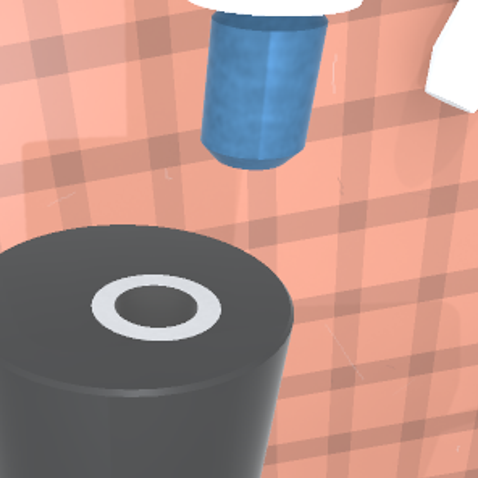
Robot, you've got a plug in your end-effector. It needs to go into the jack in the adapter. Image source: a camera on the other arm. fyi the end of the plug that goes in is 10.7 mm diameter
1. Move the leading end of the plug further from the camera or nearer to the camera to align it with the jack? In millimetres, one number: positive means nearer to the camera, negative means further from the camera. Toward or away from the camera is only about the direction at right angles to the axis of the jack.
-4.0
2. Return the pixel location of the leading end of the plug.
(250, 156)
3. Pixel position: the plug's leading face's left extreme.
(214, 155)
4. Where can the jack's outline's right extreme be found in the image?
(198, 308)
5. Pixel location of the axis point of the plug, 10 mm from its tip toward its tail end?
(265, 47)
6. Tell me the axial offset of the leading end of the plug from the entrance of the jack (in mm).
20.5 mm
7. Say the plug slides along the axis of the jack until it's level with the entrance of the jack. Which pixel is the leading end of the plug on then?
(226, 327)
